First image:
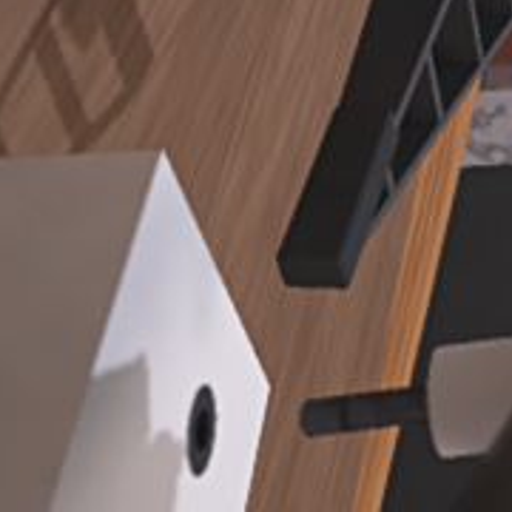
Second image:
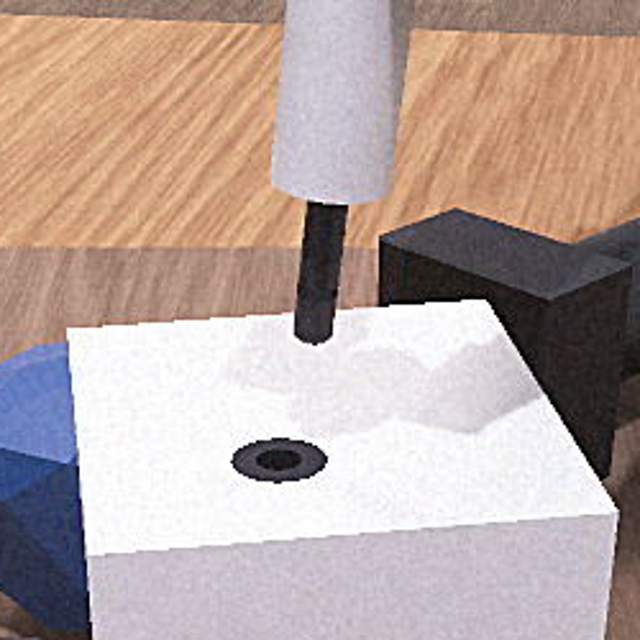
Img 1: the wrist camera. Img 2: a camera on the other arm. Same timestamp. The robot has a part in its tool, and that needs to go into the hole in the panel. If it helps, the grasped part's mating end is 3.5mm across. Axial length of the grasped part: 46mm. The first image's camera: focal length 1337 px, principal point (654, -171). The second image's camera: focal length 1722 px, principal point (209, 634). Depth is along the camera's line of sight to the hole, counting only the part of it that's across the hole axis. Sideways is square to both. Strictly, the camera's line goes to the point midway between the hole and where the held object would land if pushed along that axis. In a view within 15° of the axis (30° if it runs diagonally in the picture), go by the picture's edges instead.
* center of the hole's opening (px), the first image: (201, 429)
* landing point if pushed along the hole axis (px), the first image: (191, 424)

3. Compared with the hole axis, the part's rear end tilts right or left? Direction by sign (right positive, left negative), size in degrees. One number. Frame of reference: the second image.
6.0

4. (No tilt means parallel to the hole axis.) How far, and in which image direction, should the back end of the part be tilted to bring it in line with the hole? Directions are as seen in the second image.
6.0° to the left
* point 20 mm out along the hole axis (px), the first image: (399, 420)
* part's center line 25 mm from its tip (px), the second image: (345, 47)
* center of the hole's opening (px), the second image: (279, 460)
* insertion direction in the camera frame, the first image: [-1.00, 0.05, 0.01]

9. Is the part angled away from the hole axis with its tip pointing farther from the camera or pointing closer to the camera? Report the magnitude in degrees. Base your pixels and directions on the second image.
farther, 0.5°
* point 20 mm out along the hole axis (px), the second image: (277, 247)
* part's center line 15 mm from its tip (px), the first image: (452, 400)
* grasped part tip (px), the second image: (311, 339)
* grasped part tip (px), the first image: (302, 419)

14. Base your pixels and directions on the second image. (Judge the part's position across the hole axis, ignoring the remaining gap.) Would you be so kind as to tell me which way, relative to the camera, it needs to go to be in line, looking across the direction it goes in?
Toward the camera

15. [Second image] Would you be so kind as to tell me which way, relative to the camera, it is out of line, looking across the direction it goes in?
Away from the camera
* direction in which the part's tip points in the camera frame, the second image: [-0.07, 0.83, 0.56]
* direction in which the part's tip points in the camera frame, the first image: [-0.99, 0.15, 0.05]
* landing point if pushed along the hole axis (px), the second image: (311, 452)

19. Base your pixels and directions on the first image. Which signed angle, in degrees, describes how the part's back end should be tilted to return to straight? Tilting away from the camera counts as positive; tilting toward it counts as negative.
+4.6°

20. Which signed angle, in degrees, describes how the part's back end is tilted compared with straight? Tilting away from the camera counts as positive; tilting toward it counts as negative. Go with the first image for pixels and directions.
-4.6°
